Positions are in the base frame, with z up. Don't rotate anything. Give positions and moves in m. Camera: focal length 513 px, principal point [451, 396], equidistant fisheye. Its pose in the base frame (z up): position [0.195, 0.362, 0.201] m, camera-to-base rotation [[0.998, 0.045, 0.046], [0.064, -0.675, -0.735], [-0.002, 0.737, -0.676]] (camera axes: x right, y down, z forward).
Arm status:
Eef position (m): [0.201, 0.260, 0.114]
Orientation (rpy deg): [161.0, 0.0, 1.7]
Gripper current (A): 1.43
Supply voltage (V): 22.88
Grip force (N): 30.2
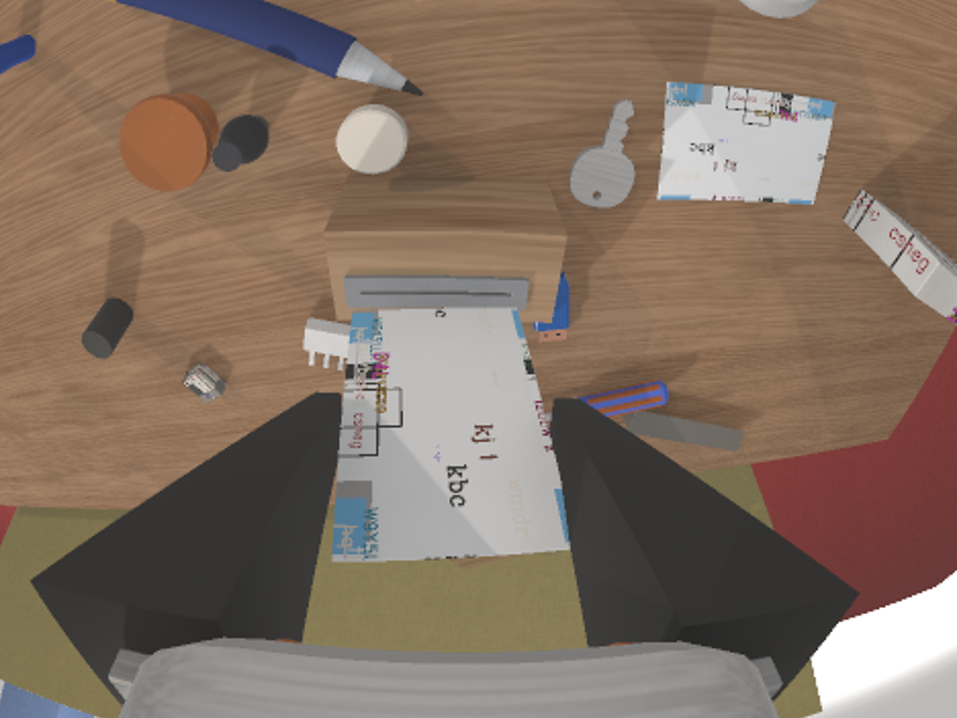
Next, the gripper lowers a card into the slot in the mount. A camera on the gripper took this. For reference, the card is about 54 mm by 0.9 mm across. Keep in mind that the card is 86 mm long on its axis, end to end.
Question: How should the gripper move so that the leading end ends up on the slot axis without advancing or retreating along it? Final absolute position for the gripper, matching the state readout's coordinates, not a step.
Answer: [0.201, 0.254, 0.114]
